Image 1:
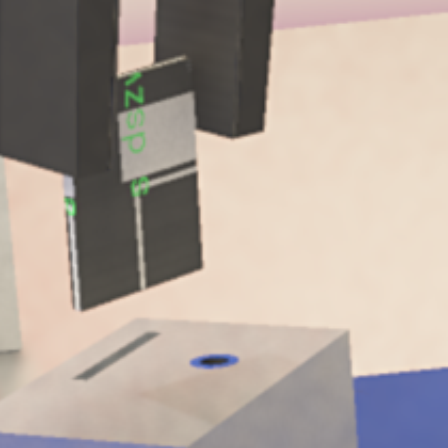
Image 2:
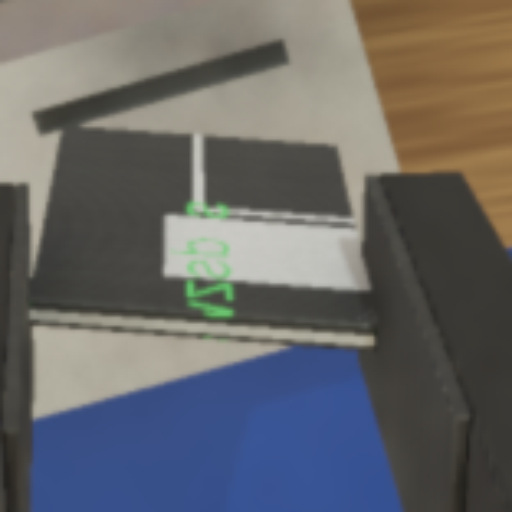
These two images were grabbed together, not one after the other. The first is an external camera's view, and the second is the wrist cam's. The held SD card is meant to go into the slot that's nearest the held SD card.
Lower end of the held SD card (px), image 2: (198, 145)
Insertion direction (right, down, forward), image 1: [0.10, 0.97, 0.20]
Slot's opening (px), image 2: (160, 87)
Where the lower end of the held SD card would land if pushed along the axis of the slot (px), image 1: (144, 352)
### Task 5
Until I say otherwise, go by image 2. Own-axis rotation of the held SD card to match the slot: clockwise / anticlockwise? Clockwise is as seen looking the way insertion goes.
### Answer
Anticlockwise
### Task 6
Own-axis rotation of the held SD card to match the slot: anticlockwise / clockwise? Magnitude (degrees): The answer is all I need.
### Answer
Anticlockwise, 20.6°
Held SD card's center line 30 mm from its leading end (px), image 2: (201, 312)
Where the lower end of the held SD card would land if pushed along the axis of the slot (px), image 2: (194, 111)
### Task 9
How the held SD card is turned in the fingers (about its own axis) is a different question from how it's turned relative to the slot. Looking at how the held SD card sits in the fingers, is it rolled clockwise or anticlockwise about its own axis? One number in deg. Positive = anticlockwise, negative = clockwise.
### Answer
-4.2
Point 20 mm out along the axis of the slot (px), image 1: (106, 221)
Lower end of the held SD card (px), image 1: (139, 289)
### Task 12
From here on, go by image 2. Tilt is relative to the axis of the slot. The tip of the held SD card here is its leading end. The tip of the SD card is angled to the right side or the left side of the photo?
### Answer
It is angled to the right side.
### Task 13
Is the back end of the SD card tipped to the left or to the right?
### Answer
left
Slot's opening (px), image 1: (118, 355)
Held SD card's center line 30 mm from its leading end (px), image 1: (125, 88)
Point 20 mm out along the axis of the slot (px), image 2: (164, 161)
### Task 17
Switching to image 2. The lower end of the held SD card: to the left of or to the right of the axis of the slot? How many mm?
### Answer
Right, 3 mm
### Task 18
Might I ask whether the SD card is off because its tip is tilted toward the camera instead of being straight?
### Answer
Yes
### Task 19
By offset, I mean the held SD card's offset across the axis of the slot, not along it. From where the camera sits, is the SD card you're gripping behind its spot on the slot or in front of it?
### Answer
Behind
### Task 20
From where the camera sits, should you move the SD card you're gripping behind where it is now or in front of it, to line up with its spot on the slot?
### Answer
In front
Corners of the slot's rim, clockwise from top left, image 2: (30, 112), (283, 38), (290, 63), (38, 136)
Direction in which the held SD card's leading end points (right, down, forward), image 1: [0.08, 0.96, 0.27]
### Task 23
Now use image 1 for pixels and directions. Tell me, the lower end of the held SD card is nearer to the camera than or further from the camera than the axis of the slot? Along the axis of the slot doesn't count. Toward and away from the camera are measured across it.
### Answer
Further
